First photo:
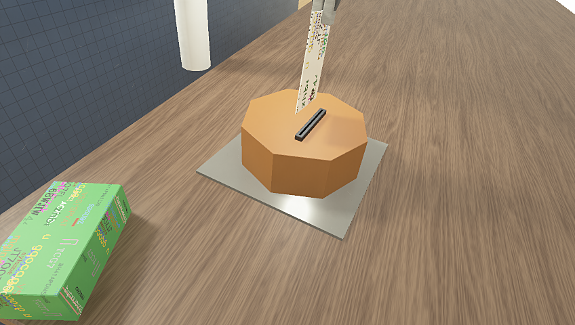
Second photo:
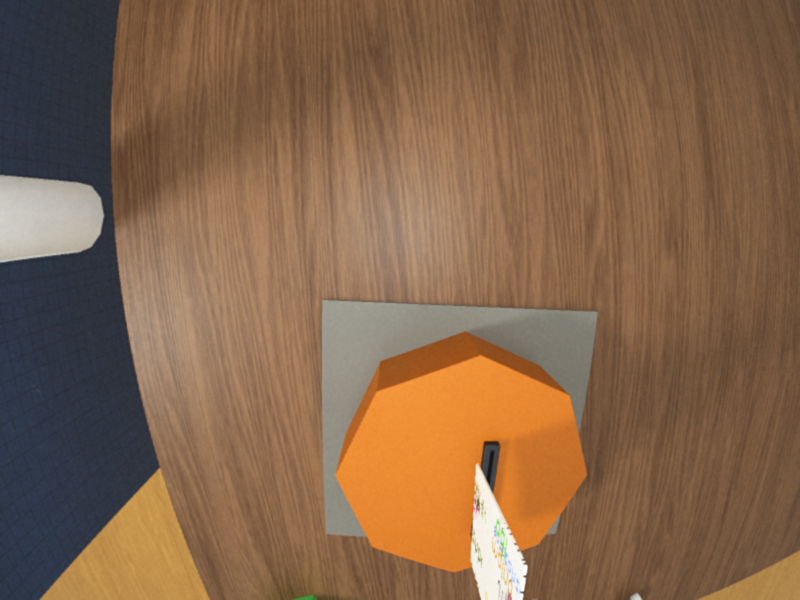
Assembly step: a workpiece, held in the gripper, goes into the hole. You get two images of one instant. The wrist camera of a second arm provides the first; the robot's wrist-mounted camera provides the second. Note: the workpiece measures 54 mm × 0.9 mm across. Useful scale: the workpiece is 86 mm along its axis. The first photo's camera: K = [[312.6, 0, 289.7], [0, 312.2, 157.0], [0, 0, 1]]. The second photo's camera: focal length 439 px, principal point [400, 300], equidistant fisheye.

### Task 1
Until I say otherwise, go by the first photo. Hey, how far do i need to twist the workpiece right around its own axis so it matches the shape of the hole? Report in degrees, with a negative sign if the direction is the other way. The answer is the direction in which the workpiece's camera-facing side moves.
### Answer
-3

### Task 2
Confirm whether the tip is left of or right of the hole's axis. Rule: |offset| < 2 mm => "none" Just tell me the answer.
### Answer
Left

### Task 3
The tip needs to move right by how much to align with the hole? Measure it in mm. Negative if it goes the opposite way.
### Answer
7.7

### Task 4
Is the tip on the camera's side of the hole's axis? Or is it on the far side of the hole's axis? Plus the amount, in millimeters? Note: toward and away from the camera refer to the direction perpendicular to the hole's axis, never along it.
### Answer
3.1 mm to the far side

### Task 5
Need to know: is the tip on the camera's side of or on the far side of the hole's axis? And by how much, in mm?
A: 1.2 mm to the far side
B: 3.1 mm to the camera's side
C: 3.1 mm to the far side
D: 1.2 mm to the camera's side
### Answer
C

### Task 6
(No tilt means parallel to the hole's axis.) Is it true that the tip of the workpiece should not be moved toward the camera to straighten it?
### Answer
Yes

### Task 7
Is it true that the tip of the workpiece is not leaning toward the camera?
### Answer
No
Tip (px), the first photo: [306, 105]
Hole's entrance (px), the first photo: [311, 121]
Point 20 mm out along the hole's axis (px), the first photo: [314, 104]
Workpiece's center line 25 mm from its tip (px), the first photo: [310, 80]
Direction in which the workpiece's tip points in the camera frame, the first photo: [-0.14, 0.84, 0.52]
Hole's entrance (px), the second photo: [485, 496]
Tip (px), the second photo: [474, 514]
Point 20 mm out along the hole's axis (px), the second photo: [493, 519]
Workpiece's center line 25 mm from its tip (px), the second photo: [483, 540]
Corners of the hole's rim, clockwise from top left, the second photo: [490, 451], [494, 451], [481, 536], [477, 536]
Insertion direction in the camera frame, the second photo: [0.00, -0.15, 0.99]
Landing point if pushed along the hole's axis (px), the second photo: [469, 496]
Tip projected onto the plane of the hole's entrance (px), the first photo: [304, 118]

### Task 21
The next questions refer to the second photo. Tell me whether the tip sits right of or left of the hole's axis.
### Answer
Left

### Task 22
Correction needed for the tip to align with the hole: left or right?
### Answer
Right
